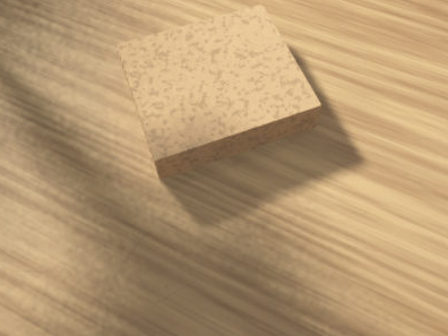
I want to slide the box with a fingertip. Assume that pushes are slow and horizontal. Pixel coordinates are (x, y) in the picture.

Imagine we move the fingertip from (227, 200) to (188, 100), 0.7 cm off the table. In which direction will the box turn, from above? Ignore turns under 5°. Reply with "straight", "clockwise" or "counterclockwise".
clockwise
